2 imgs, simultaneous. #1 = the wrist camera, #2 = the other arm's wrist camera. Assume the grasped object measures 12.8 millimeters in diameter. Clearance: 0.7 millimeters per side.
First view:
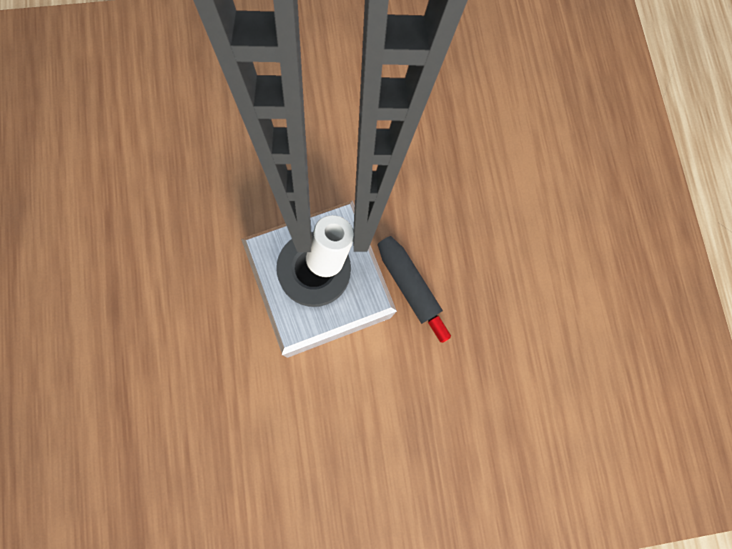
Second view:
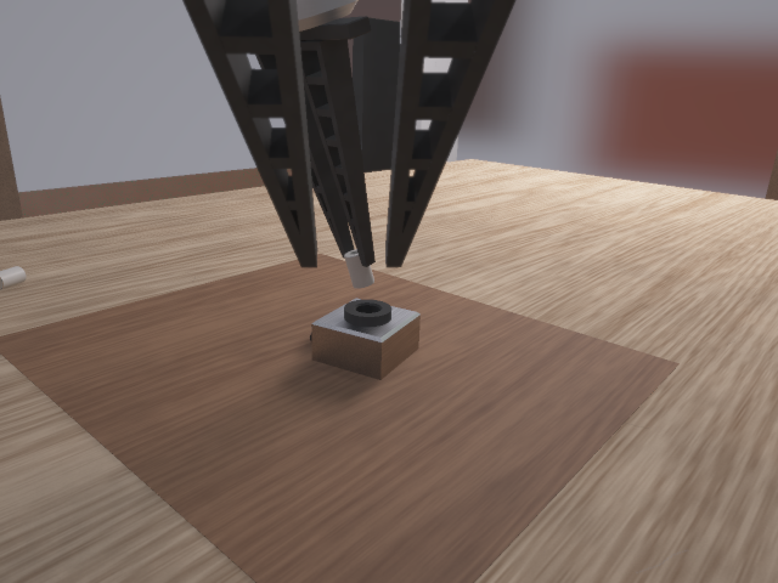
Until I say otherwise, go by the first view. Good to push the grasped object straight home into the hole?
No. Swing the grasped object's top 10 degrees to the left and 13 degrees toward the bottom of the picture, pivoting on its tip. Shift the grasped object 4.2 mm to the left. Then slide it straight in.
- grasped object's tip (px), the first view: [324, 259]
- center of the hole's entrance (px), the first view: [313, 267]
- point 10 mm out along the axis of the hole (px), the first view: [312, 261]
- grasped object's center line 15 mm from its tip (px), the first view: [332, 238]
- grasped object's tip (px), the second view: [363, 283]
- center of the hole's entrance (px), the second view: [367, 307]
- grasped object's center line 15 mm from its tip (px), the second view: [356, 259]
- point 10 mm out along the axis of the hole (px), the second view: [368, 291]
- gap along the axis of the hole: 13.3 mm
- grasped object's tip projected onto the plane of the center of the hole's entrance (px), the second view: [363, 305]
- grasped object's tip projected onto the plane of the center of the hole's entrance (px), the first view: [325, 267]

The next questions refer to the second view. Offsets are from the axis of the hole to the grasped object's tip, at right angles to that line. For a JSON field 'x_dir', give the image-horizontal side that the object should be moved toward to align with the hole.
right

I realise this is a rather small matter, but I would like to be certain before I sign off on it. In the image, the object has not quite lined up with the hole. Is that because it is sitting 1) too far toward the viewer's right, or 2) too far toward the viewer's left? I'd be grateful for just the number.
2
